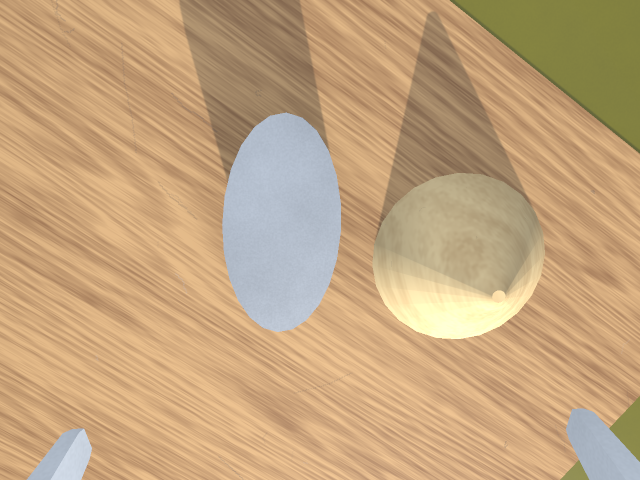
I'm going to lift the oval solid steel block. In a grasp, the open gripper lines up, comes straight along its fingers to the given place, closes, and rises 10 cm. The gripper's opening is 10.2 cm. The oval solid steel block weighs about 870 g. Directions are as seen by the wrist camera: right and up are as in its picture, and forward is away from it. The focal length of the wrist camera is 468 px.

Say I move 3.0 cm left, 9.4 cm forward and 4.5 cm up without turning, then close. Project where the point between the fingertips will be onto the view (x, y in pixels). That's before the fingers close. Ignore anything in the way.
(252, 229)

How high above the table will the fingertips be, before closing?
1.7 cm

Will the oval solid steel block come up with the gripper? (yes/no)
yes

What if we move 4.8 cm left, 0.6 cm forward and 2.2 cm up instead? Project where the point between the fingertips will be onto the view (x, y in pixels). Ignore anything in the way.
(116, 320)
